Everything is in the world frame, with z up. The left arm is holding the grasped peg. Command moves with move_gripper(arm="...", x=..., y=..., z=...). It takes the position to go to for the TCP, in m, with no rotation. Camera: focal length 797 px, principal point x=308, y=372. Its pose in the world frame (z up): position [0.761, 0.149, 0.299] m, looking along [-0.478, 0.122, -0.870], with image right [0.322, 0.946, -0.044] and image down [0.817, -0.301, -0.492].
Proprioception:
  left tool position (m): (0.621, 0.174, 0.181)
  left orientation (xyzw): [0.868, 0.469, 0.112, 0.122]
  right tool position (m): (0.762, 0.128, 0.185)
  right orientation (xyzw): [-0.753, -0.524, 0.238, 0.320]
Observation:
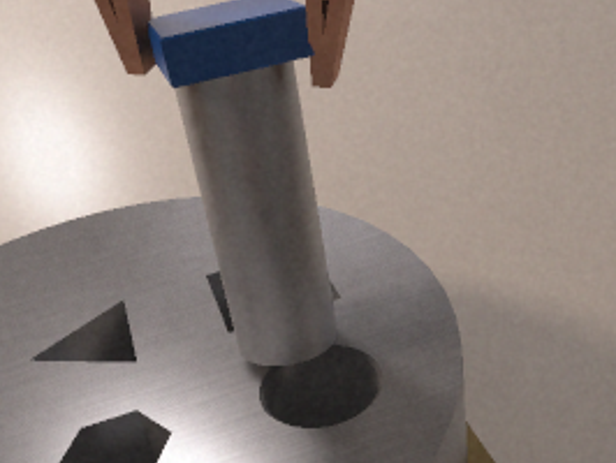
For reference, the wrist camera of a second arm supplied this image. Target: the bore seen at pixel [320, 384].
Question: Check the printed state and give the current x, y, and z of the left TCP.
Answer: (0.621, 0.174, 0.181)

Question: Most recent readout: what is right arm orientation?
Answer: [-0.753, -0.524, 0.238, 0.320]
